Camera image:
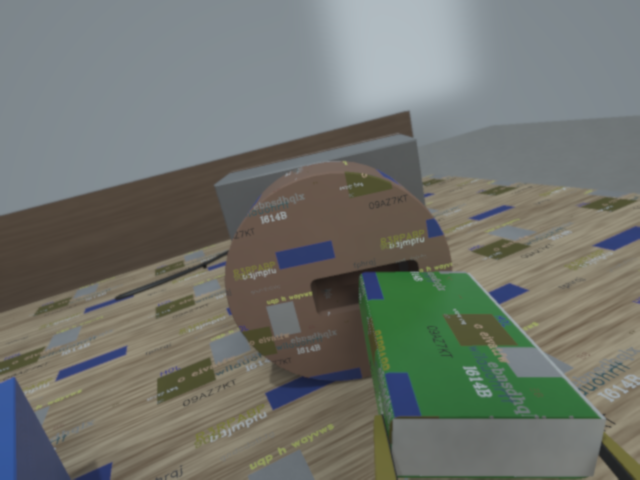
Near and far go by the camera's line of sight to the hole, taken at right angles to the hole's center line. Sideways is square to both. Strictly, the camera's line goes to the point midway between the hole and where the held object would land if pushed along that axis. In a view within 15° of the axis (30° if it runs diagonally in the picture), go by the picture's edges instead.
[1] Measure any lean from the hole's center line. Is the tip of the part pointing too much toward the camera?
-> No

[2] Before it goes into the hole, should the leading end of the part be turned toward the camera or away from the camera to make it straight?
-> toward

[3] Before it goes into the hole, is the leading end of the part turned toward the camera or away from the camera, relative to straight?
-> away

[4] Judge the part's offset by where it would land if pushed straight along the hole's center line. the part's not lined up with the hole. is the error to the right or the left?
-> to the right

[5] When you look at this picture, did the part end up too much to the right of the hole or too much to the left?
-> right

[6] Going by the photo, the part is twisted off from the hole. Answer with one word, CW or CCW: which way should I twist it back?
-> CCW
